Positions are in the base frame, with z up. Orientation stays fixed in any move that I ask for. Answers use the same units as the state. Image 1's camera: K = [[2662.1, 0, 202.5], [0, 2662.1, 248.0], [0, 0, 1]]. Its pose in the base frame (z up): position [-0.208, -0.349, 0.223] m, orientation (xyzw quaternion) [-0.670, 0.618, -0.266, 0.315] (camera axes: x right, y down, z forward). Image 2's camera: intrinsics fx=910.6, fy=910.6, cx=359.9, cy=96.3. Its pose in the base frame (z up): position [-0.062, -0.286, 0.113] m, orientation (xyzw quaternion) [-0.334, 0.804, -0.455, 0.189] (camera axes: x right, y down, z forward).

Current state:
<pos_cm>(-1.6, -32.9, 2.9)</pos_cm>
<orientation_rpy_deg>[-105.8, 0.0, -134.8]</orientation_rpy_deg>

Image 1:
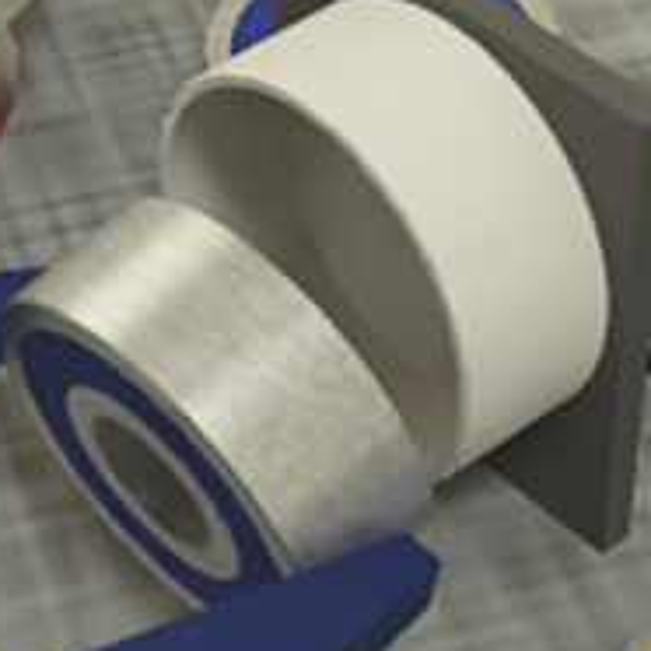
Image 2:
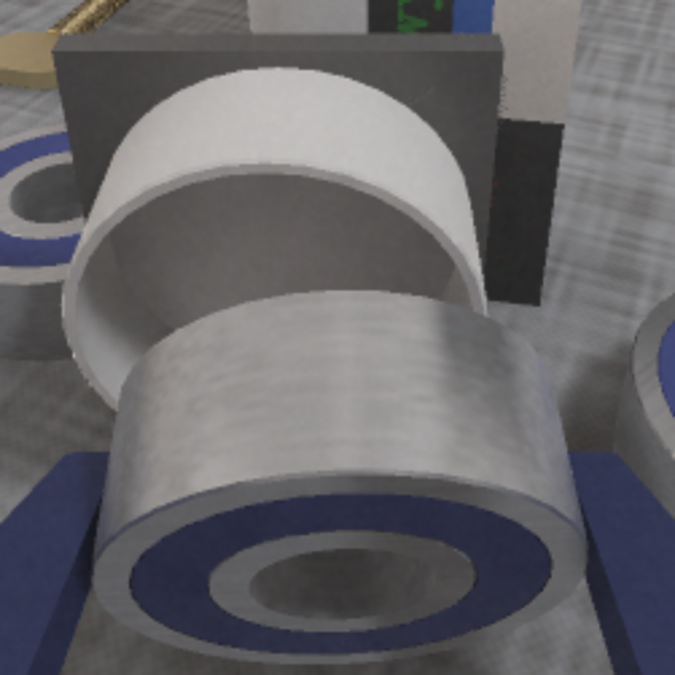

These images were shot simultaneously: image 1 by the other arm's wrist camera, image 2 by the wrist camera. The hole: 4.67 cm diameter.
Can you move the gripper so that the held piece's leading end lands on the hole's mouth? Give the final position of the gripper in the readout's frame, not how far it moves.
(-0.3, -33.2, 3.0)

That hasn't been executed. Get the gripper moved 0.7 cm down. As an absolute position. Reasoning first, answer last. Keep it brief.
Now at (-1.6, -32.9, 2.9)
Move by (0.0, 0.0, -0.7)
x: -1.6 + 0.0 = -1.6
y: -32.9 + 0.0 = -32.9
z: 2.9 - 0.7 = 2.2
So: (-1.6, -32.9, 2.2)
